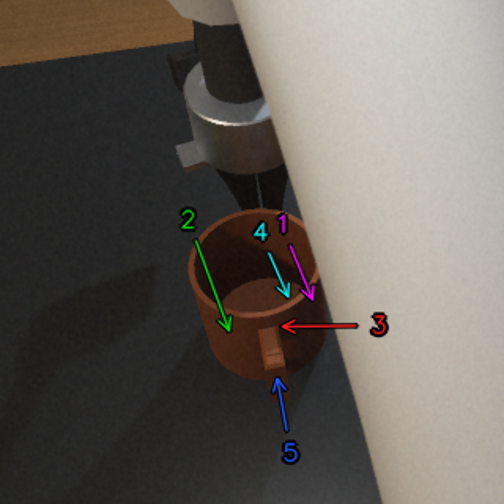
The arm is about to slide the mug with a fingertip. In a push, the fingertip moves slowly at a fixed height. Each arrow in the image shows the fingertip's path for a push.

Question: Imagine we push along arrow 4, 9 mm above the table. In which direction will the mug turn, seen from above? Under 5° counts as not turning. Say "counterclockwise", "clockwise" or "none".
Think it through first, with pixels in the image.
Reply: The push goes from (268, 252) to (288, 296).
In the image, it goes mostly down.
The center of mass is at (264, 308). Projected to the push's height, it's at (267, 326).
The push's line passes right of the center of mass.
Pushing down, right of the center of mass, turns it clockwise.
Answer: clockwise
